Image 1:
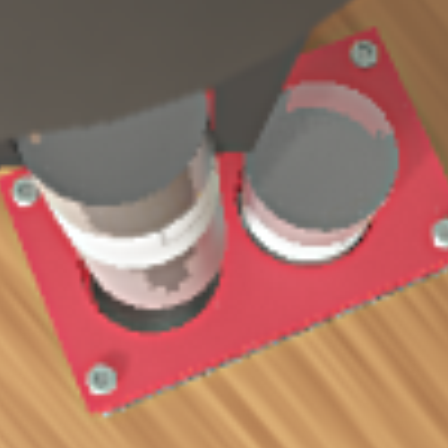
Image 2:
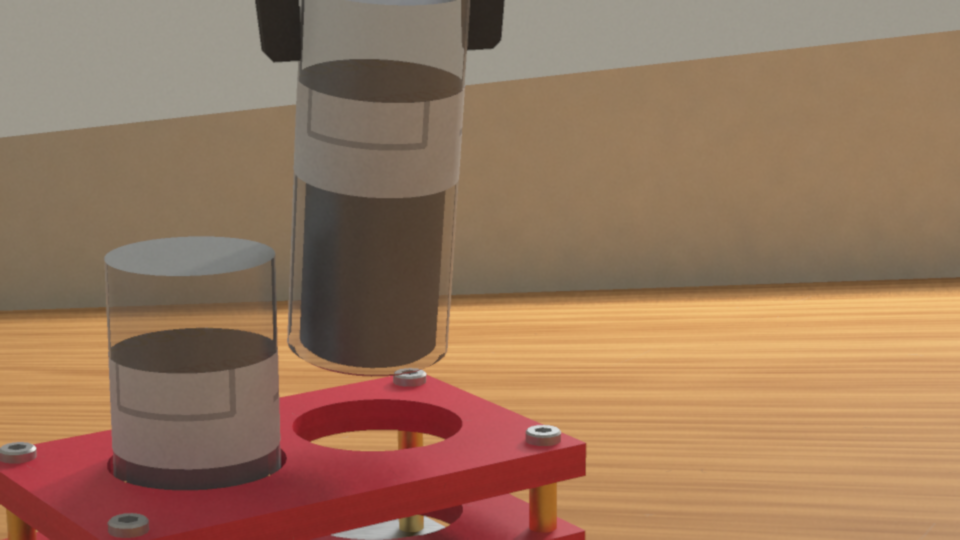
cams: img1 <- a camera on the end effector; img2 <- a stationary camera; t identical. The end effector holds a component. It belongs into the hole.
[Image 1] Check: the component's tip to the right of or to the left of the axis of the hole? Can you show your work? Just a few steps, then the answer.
Tip at (155, 239), hole at (150, 261)
Gap along the axis ≈ 15.0 mm
Pushed straight in, it lands at (159, 251)
Its miss has a component of 8.9 px right
Scale that way ≈ 4.61 px/mm
Offset = 8.9 / 4.61 = 1.9 mm
=> Right
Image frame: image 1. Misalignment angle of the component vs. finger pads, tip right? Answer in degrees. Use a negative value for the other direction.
3
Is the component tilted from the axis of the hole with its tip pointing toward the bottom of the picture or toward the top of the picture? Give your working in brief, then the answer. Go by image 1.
Tip at (155, 239)
50 mm back along its center line: (123, 153)
If it were straight, that would be at (137, 186)
The difference has a component of 33.9 px toward the top of the picture
At about 6.11 px/mm, that's 33.9 / 6.11 = 5.5 mm
Its back end leans asin(5.5 / 50) = 6° that way, so its tip points toward the bottom of the picture
=> Down
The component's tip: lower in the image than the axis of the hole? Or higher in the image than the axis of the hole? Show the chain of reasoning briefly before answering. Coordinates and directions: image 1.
Tip at (155, 239), hole at (150, 261)
Gap along the axis ≈ 15.0 mm
Pushed straight in, it lands at (159, 251)
Its miss has a component of 10.0 px toward the top of the picture
Scale that way ≈ 4.58 px/mm
Offset = 10.0 / 4.58 = 2.2 mm
=> Higher
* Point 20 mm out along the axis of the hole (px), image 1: (144, 246)
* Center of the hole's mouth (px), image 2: (377, 424)
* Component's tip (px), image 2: (367, 349)
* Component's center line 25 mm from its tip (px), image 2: (374, 217)
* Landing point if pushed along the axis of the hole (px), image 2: (368, 428)
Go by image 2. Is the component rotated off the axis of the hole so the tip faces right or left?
Left
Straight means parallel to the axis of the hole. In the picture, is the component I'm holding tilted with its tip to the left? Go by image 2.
Yes
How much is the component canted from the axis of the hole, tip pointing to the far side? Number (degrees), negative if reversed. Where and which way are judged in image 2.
6
